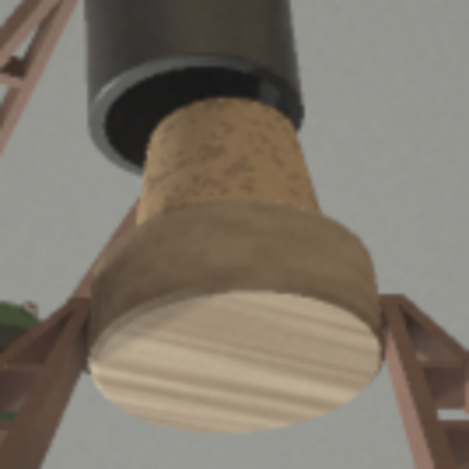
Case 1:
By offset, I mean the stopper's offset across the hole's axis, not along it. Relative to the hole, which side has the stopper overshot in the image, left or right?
Right

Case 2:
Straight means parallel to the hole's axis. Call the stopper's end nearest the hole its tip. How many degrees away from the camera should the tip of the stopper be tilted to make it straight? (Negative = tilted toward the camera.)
-8°

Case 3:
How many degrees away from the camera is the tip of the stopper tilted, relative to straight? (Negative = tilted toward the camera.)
8°
